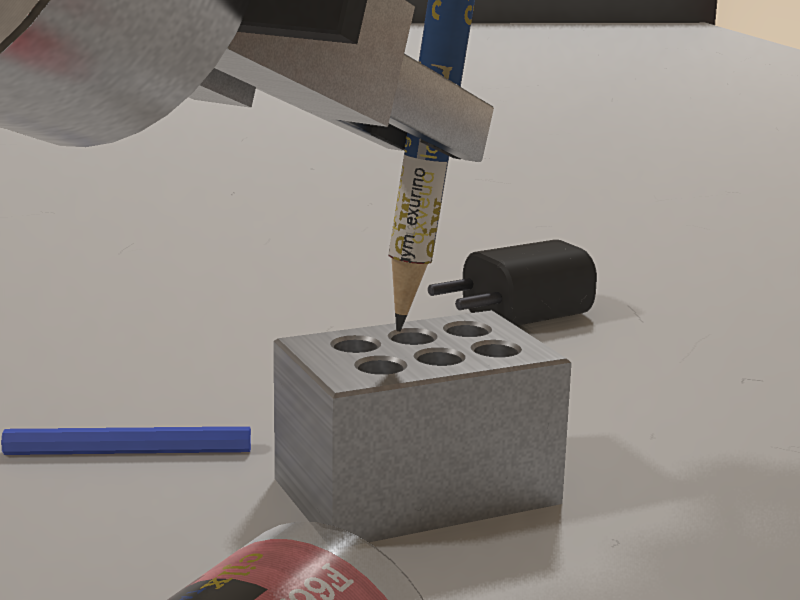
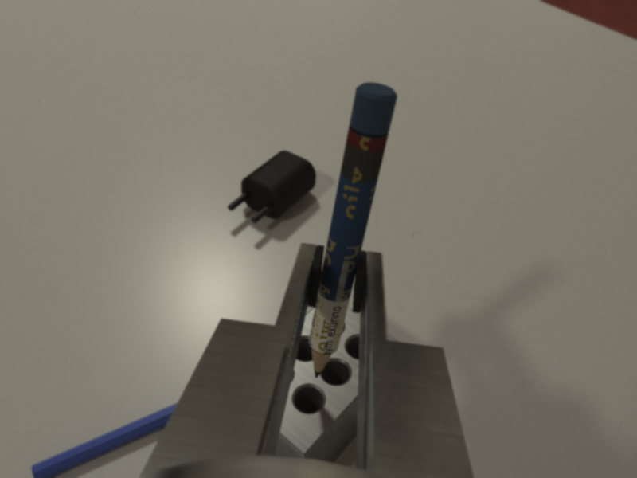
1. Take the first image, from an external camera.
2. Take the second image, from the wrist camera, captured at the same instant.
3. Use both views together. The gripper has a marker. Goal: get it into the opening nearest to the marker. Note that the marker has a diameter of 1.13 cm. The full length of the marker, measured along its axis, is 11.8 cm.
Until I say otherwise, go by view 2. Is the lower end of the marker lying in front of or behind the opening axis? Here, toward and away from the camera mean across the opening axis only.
Behind
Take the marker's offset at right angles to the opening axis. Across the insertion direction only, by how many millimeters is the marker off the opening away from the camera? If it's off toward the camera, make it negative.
+5 mm
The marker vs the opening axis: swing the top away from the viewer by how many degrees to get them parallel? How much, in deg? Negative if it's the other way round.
-8
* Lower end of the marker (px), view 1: [398, 331]
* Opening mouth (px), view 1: [380, 364]
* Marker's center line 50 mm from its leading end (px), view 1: [429, 139]
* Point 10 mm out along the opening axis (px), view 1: [381, 328]
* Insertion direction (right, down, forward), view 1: [-0.02, 0.95, 0.31]
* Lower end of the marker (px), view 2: [316, 376]
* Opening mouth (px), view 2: [308, 398]
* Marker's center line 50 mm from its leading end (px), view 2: [336, 280]
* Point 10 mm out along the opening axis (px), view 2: [310, 385]
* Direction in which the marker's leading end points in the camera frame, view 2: [-0.14, 0.80, 0.58]
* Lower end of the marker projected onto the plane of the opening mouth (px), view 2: [315, 387]
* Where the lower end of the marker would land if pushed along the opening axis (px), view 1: [397, 360]
